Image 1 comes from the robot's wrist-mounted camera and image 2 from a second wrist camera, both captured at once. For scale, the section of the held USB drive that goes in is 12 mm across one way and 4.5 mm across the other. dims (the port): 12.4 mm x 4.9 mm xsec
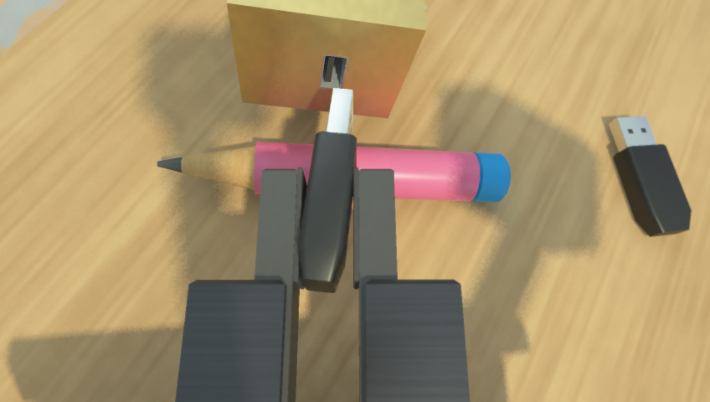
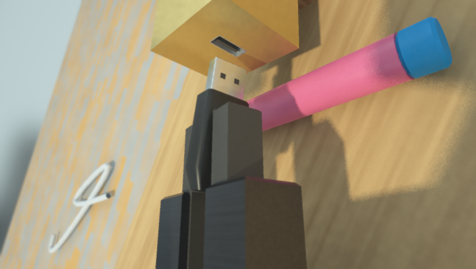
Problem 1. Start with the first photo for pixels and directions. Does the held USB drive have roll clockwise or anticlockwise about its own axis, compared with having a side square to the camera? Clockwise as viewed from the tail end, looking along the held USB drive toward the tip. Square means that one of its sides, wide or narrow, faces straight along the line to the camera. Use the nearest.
anticlockwise
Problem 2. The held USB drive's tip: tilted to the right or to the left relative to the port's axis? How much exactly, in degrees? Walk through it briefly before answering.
Tip at [343, 104]
30 mm back along its center line: [326, 227]
If it were straight, that would be at [337, 230]
The difference has a component of 10.5 px to the left
At about 4.91 px/mm, that's 10.5 / 4.91 = 2.1 mm
Its tail end leans asin(2.1 / 30) = 4° that way, so its tip points to the right
=> 4° right
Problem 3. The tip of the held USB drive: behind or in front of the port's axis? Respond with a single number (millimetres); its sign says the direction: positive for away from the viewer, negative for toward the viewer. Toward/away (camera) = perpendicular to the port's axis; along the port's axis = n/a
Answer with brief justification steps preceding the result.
The first photo: tip at [343, 104], port at [333, 73]
The second photo: tip at [228, 65], port at [228, 46]
Let g be the gap along the axis, d the offset away from the first photo's camera, and s the offset to the right in the first photo
s ≈ 2.7 mm
In the first photo it looks 6.6 mm out along the axis: 0.81 g + 0.59 d - 0.01 s = 6.6
In the second photo it looks 0.3 mm across the axis (right is positive): 0.82 d + 0.57 s = 0.3
Solving: g = 9.3 mm, d = -1.5 mm
=> -1.5
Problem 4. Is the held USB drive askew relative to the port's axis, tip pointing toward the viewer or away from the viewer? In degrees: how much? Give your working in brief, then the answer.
If it were straight, the held USB drive would be seen about 58° from end-on
It's seen about 55° from end-on
Its tail end leans 58 - 55 = 3° toward the viewer, so its tip points away from the viewer
=> 3° away
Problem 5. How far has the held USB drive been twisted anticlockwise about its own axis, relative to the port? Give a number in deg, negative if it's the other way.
8
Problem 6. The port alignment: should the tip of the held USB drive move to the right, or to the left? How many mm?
2.7 mm left
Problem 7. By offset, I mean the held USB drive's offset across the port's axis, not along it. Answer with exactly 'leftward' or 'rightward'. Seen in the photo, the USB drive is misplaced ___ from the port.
rightward
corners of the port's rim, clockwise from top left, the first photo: [325, 55], [347, 58], [340, 89], [321, 87]
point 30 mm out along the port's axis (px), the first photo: [326, 190]
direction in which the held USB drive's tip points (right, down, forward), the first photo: [0.10, -0.92, 0.39]
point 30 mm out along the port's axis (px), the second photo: [223, 127]
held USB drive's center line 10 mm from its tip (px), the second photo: [224, 93]
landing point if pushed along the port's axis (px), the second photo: [229, 41]
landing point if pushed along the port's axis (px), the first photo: [345, 70]
